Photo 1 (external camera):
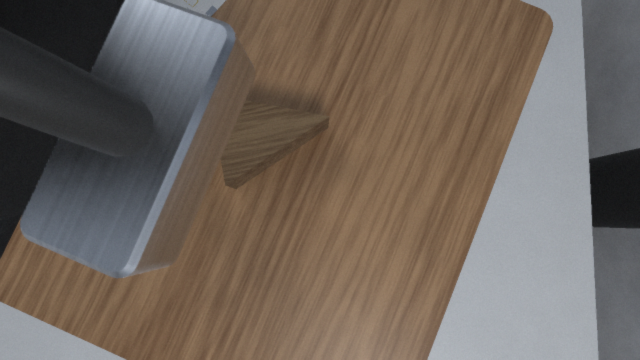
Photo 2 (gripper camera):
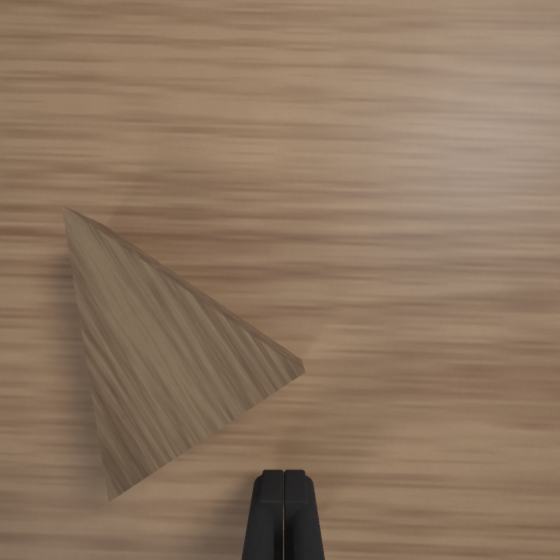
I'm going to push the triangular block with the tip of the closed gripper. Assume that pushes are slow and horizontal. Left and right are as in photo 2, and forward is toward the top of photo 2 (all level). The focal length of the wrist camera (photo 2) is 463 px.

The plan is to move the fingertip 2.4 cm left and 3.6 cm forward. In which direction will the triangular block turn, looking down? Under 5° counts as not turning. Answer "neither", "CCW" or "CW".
neither
